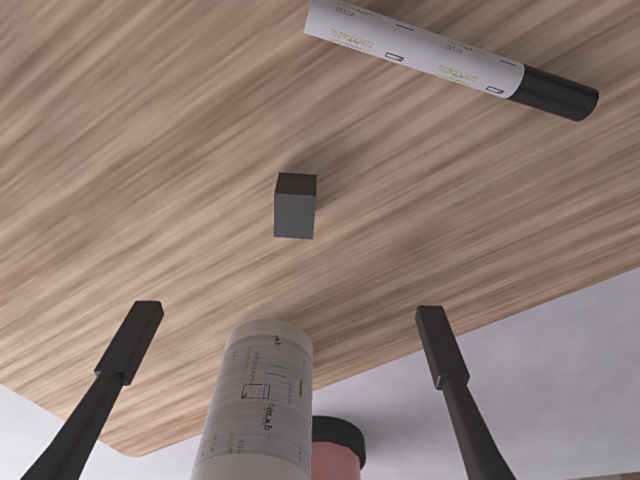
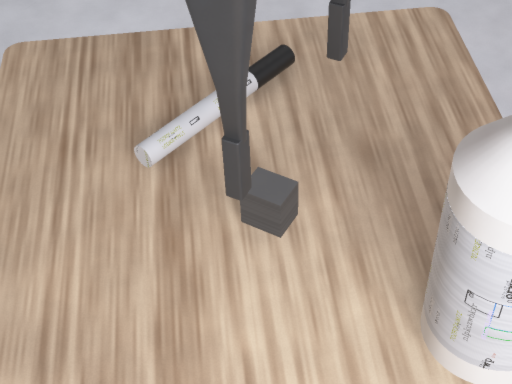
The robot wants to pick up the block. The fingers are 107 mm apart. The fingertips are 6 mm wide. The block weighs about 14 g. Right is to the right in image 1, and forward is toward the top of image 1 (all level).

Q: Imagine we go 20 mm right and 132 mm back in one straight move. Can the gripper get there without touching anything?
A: No.
